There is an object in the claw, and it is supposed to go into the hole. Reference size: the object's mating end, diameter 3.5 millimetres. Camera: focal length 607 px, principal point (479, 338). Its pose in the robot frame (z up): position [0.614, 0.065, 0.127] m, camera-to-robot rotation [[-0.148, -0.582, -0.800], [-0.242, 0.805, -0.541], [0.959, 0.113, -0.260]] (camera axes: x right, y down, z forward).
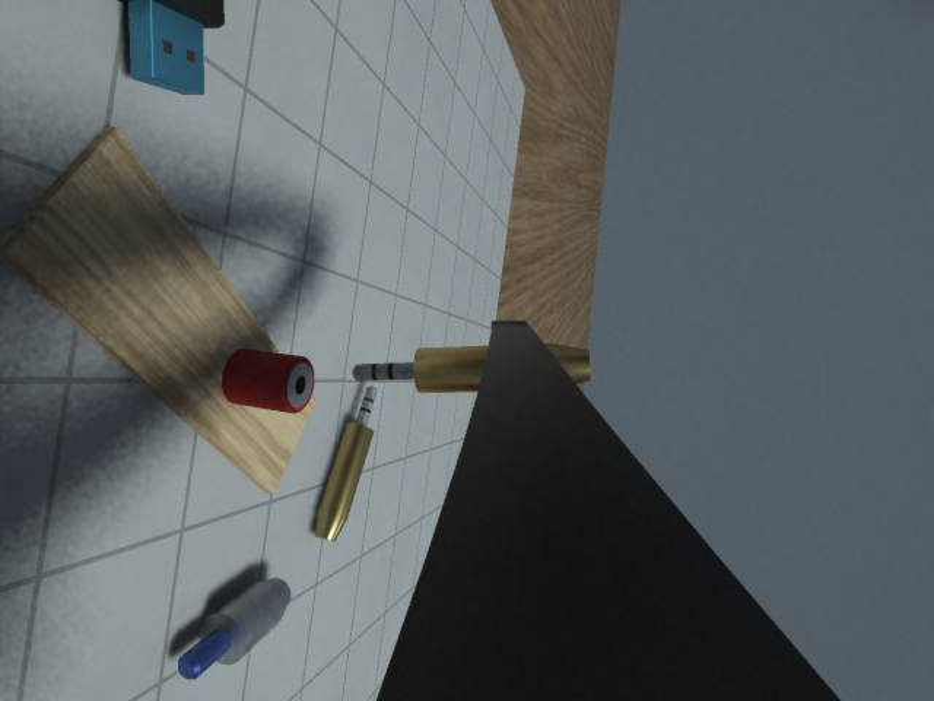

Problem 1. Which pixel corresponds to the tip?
(354, 372)
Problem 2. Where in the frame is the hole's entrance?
(300, 385)
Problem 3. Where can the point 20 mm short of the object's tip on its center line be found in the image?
(448, 369)
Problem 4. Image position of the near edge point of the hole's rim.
(295, 384)
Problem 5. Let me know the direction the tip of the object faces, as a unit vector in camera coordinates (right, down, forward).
[-0.99, 0.04, 0.16]
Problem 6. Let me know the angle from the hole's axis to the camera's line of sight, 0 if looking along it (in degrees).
59
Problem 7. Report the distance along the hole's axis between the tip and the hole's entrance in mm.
12.6 mm
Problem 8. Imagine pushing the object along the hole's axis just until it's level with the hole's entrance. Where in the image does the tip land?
(301, 365)
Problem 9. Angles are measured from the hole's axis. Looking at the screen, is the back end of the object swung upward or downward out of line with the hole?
upward
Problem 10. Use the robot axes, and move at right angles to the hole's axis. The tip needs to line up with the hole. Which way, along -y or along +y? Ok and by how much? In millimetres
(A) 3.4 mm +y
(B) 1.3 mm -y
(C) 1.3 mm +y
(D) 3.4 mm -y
A
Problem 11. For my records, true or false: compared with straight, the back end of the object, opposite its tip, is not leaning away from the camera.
False
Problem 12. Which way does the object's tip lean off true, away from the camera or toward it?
Toward
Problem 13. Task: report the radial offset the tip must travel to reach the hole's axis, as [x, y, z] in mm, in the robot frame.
[-2.8, 3.4, 0.0]
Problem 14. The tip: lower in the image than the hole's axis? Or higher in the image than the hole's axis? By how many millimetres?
4.3 mm higher
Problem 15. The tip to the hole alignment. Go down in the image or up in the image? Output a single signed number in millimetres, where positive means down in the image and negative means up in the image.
4.3
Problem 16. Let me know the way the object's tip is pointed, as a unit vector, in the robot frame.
[0.00, 0.18, -0.98]
